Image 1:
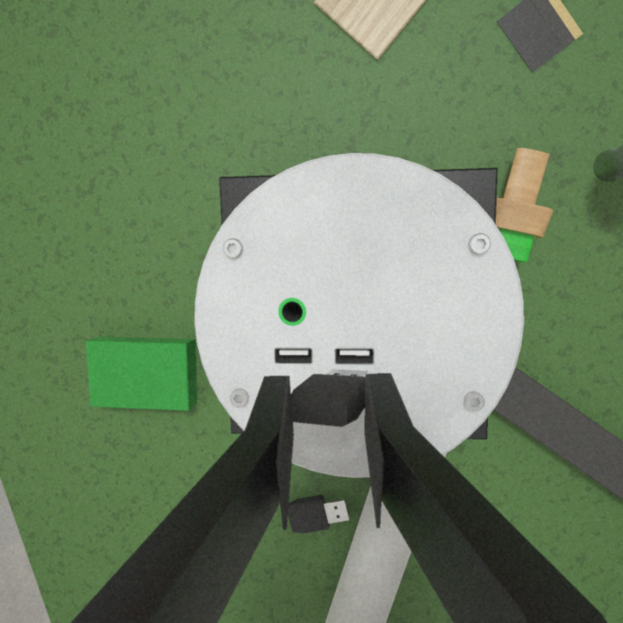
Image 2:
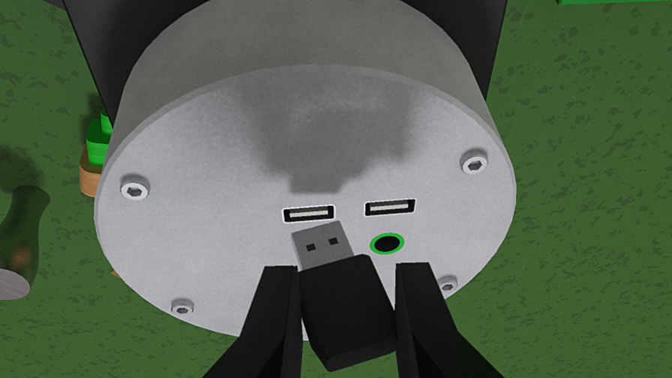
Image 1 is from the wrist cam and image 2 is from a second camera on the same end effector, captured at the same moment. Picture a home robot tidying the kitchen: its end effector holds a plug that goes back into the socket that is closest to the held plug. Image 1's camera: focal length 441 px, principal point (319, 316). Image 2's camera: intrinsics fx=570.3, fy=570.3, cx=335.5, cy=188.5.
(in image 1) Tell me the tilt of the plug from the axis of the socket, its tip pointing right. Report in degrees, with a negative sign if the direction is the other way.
13
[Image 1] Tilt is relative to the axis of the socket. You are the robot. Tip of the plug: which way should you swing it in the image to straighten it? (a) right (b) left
b
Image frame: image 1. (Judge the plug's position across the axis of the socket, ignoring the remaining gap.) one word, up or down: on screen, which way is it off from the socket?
down
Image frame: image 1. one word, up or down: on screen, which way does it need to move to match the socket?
up
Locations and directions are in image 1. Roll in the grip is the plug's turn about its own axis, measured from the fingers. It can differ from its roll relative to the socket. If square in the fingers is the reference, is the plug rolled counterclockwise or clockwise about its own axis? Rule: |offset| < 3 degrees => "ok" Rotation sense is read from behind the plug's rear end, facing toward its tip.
ok
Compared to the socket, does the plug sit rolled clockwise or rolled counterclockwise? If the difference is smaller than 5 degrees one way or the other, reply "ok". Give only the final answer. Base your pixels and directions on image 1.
ok
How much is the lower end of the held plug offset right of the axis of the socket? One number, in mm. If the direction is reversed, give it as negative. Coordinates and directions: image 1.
-1.2
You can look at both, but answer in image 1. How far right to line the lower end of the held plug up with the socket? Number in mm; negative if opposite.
1.2
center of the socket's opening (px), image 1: (354, 356)
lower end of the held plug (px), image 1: (350, 376)
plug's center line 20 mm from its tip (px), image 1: (332, 396)
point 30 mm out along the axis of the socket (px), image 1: (352, 382)
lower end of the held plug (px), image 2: (315, 231)
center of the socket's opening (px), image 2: (308, 213)
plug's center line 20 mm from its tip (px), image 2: (342, 301)
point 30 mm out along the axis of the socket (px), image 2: (317, 318)
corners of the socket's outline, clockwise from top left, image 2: (282, 209), (333, 205), (334, 218), (284, 222)
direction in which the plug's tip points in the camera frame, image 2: [-0.31, -0.69, 0.65]
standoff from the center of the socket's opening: 9.5 mm
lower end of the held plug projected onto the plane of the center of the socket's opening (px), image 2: (313, 201)
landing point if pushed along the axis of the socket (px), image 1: (350, 368)
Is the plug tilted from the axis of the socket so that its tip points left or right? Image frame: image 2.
left
